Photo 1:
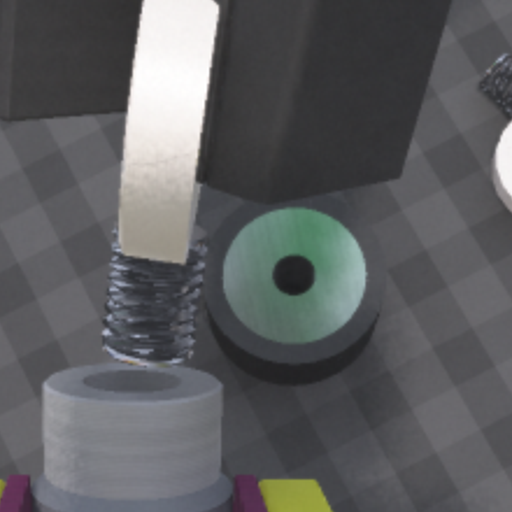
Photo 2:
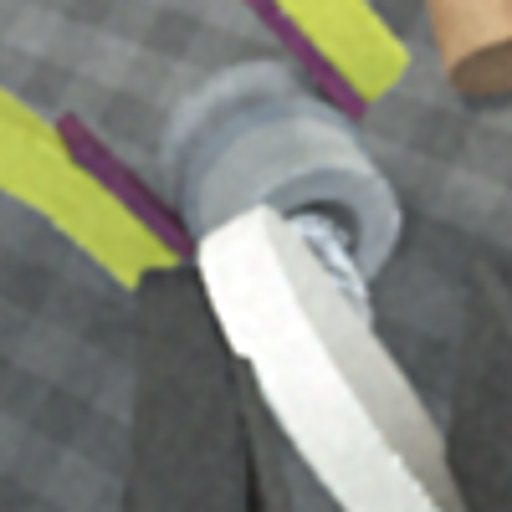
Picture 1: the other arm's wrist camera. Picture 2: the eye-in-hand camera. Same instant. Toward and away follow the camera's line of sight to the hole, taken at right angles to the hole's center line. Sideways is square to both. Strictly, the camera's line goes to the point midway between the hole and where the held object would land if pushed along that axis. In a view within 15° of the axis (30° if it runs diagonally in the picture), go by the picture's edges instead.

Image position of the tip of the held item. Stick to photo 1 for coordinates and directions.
(146, 351)

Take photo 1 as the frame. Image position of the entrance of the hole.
(132, 380)

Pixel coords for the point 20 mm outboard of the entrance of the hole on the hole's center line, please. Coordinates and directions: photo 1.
(133, 194)

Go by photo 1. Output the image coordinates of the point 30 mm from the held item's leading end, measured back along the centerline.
(184, 58)

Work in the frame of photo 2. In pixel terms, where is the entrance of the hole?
(314, 241)

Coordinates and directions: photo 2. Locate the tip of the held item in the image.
(301, 253)

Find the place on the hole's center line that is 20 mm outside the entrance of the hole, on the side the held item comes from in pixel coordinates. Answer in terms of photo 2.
(389, 349)

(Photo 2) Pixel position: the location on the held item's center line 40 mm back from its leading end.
(381, 491)

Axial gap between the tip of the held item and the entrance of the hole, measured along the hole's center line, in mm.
4.0 mm

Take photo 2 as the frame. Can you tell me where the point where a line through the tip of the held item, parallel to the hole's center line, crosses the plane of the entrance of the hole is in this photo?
(288, 234)

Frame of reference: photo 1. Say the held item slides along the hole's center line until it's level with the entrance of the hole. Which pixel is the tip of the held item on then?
(146, 387)

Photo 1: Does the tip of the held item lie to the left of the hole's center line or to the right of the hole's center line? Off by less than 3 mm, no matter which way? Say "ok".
ok

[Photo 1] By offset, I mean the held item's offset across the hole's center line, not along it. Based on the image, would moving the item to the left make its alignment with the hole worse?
No

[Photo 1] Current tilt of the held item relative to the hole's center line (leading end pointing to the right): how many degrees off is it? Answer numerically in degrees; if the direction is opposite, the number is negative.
-7

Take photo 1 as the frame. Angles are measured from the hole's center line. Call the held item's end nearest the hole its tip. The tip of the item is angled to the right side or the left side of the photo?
It is angled to the left side.

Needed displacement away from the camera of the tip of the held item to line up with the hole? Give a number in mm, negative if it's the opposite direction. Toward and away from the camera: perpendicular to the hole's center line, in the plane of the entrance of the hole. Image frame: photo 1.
3.2

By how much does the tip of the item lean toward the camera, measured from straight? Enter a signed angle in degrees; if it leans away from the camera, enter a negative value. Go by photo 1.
-10°

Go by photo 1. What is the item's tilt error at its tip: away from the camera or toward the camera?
The tip is off by 10° away from the camera.

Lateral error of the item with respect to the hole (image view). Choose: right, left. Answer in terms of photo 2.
Left

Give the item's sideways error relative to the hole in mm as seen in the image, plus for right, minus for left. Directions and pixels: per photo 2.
-1.9 mm
